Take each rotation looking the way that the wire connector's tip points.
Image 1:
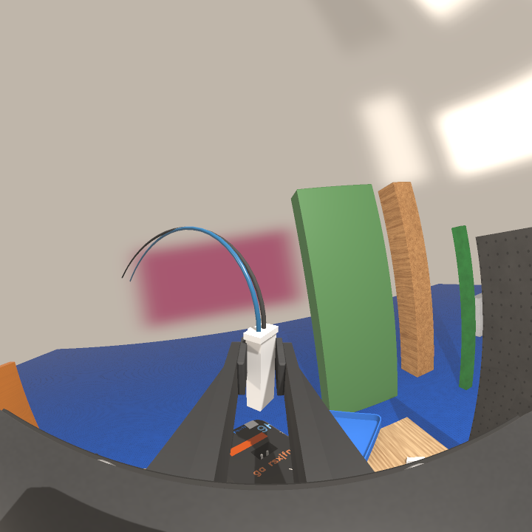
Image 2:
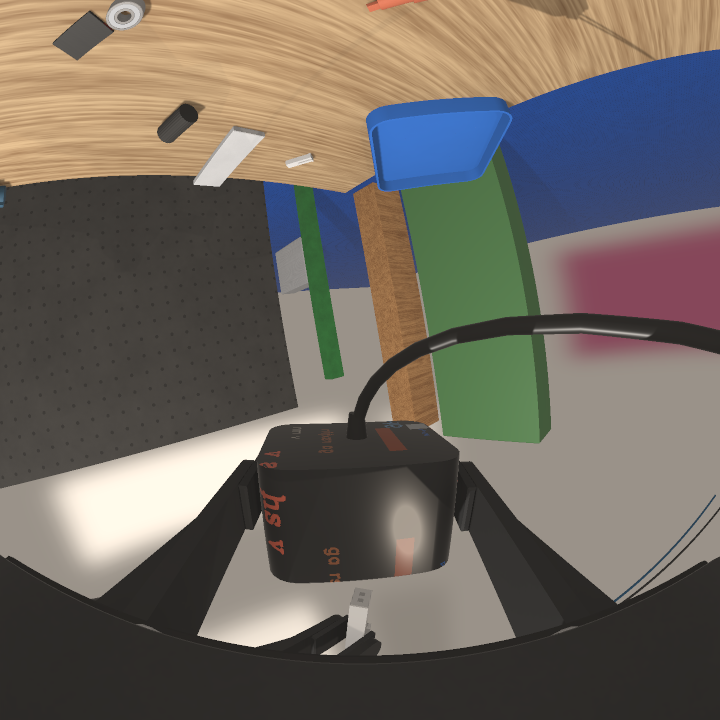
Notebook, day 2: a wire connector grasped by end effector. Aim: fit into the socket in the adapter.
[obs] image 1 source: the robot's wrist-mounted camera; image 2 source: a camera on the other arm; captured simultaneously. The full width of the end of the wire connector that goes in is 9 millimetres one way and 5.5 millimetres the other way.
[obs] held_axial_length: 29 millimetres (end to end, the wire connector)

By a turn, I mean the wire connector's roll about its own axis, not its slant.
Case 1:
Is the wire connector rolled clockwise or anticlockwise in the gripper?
Clockwise
